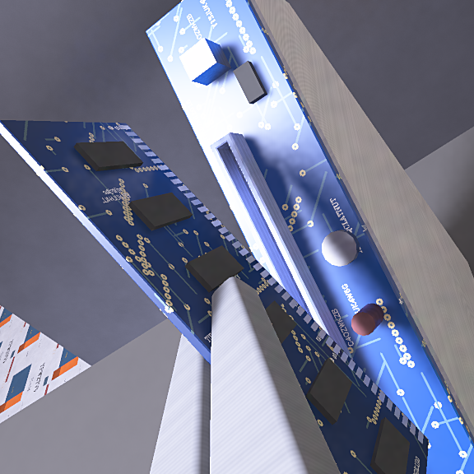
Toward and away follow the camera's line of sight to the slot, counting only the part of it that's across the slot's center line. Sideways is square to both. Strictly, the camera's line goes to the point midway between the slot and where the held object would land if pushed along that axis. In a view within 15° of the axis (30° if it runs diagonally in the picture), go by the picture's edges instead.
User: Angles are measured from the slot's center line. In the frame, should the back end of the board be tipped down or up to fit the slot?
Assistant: up

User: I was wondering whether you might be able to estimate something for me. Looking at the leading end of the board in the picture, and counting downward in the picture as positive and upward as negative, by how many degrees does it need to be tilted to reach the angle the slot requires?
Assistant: +6°

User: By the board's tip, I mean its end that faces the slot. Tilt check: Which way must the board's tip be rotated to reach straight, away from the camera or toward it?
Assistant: The tip must be rotated 2° toward the camera.

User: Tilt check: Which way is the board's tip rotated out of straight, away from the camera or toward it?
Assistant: The tip is rotated 2° away from the camera.

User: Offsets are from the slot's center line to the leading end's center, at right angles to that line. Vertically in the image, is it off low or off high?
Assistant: High

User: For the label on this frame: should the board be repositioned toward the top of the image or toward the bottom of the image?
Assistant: Bottom

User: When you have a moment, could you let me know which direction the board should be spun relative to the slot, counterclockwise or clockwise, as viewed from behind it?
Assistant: Clockwise

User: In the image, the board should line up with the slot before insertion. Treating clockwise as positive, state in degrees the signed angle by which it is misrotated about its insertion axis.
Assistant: -17°
